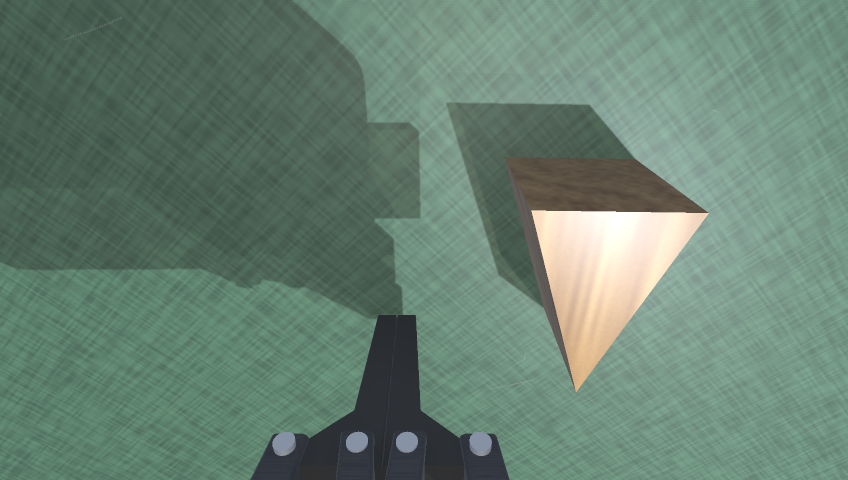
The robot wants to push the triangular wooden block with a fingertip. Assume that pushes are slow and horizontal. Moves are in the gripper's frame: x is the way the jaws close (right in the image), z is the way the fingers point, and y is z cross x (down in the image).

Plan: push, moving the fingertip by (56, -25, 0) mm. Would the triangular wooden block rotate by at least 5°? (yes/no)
yes

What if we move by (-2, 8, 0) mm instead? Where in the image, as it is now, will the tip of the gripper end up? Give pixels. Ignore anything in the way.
(392, 352)

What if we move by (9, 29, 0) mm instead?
(426, 399)

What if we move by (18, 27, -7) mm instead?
(457, 411)

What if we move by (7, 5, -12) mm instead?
(418, 372)

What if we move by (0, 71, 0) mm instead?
(405, 475)
